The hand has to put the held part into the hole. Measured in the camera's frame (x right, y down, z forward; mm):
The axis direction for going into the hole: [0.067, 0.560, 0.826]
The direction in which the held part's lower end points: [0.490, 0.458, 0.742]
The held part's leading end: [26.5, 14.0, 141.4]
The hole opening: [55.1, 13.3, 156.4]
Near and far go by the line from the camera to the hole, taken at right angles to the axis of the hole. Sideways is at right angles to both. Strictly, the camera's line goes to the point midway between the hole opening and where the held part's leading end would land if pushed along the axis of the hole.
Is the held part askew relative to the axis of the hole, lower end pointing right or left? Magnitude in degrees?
right, 22.2°

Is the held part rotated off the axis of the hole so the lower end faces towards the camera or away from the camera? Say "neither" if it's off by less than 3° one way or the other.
away

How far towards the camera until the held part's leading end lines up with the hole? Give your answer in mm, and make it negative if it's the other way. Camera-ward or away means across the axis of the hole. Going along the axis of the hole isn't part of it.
-19

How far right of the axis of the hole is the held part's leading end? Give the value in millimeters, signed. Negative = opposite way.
-22
